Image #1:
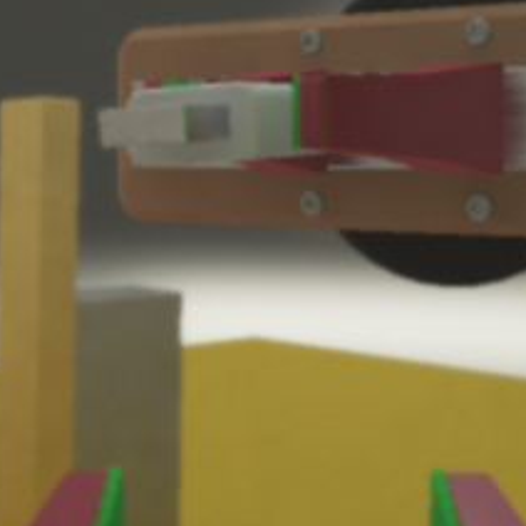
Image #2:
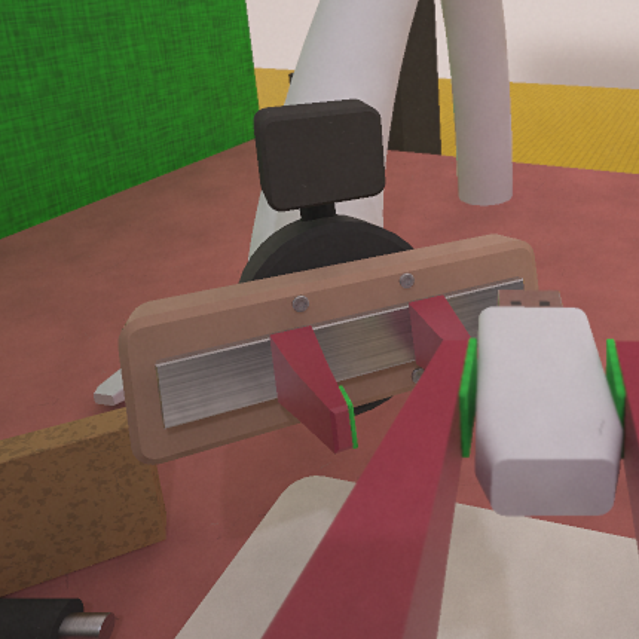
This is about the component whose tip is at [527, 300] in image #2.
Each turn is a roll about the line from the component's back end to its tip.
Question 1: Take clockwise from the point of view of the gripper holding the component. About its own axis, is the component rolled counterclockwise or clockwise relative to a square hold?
clockwise
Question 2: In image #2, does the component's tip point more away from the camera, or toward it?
away
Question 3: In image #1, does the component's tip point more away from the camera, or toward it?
toward
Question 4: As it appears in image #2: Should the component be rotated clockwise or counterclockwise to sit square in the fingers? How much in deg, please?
3 degrees counterclockwise
